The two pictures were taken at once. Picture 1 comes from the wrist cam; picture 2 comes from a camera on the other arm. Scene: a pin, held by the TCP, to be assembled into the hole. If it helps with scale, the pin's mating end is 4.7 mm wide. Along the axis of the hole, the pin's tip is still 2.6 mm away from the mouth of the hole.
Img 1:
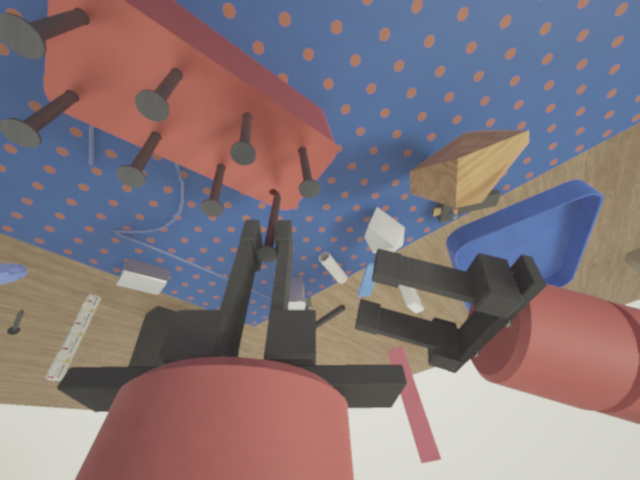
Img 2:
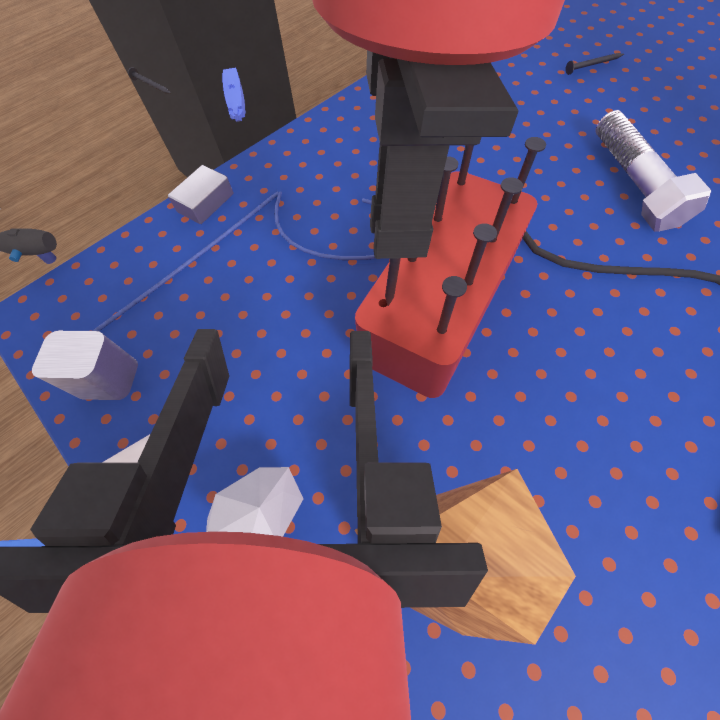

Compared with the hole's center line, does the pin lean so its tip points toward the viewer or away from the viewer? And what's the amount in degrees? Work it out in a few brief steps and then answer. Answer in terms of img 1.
Tip at (278, 191)
50 mm back along its center line: (268, 246)
If it were straight, that would be at (281, 252)
The difference has a component of 5.7 px toward the viewer
At about 1.36 px/mm, that's 5.7 / 1.36 = 4.2 mm
Its tail end leans asin(4.2 / 50) = 5° that way, so its tip points away from the viewer
=> 5 deg away
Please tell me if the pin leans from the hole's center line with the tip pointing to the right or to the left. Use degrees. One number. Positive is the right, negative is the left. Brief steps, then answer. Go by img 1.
Tip at (278, 191)
50 mm back along its center line: (268, 246)
If it were straight, that would be at (281, 252)
The difference has a component of 12.4 px to the left
At about 2.08 px/mm, that's 12.4 / 2.08 = 6.0 mm
Its tail end leans asin(6.0 / 50) = 7° that way, so its tip points to the right
=> 7
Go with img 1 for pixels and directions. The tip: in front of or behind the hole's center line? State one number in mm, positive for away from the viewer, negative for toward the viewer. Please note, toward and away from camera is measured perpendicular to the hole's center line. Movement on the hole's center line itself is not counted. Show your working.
Img 1: tip at (278, 191), hole at (273, 192)
Img 2: tip at (388, 305), hole at (383, 303)
Let g be the gap along the axis, d the offset away from img 1's camera, and s the offset to the right in img 1
s ≈ 3.3 mm
In img 1 it looks -0.3 mm out along the axis: 0.59 g + 0.8 d - 0.01 s = -0.3
In img 2 it looks 2.5 mm across the axis (right is positive): -1.0 d + 0.07 s = 2.5
Solving: g = 2.6 mm, d = -2.3 mm
=> -2.3
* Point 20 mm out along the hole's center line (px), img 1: (273, 212)
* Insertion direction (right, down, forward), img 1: [-0.13, -0.72, 0.68]
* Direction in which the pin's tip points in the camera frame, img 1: [-0.02, -0.66, 0.75]
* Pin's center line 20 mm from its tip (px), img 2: (392, 277)
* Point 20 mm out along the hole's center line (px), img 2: (383, 279)
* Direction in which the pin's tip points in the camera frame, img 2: [-0.04, 0.54, 0.84]
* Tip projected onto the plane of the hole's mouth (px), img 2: (388, 308)
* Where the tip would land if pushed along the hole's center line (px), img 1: (278, 189)
